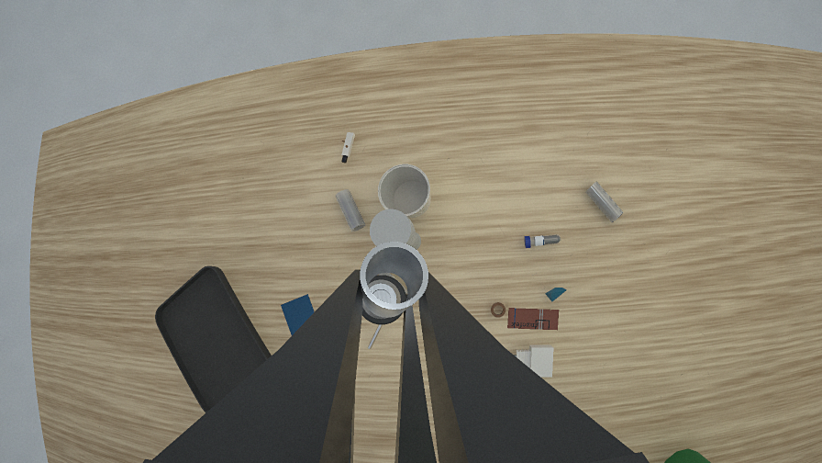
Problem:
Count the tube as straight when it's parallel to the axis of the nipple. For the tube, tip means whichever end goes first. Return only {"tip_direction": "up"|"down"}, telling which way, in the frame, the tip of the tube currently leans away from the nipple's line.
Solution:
{"tip_direction": "down"}
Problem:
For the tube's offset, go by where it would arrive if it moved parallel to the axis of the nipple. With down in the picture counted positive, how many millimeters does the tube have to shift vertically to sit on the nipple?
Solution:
2.4 mm
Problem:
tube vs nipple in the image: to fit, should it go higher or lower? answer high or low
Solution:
low
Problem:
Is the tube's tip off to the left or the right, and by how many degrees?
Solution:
The left, 3°
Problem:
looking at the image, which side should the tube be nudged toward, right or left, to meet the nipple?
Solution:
left
